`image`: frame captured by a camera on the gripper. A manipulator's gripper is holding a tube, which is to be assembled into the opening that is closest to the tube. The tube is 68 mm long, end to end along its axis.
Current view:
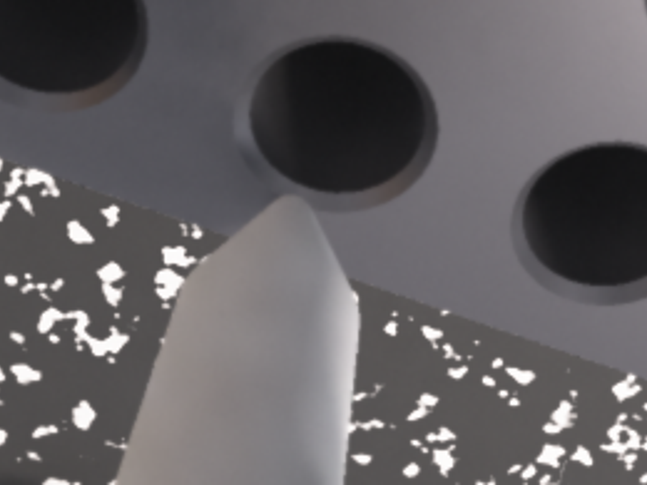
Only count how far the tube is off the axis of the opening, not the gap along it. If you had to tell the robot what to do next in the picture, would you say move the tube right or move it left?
I'd say move it right.
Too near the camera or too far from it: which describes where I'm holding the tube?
Too far from it.
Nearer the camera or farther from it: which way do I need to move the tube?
Nearer the camera.
